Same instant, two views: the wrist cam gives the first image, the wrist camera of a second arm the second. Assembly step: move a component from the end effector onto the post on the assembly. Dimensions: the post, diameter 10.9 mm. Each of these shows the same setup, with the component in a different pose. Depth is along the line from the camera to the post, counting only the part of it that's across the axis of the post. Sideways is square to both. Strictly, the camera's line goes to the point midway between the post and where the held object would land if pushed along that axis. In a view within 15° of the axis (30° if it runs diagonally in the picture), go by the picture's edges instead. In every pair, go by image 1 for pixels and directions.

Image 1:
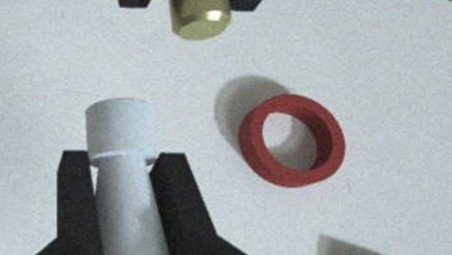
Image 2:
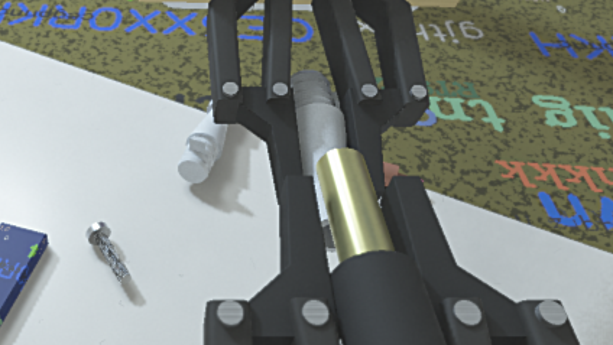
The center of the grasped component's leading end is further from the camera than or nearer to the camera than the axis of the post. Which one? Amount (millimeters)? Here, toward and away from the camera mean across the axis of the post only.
Further, 27.8 mm

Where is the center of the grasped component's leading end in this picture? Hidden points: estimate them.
[117, 110]

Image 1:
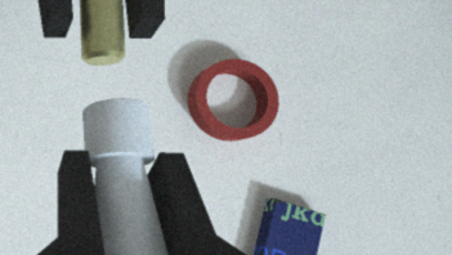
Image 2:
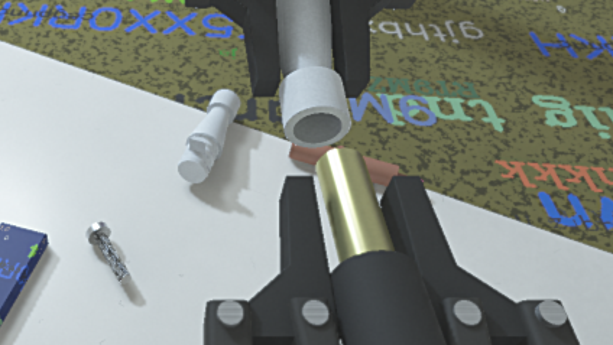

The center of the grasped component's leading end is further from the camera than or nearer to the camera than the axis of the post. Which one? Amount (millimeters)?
Further, 1.4 mm

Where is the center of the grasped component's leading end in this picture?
[115, 109]
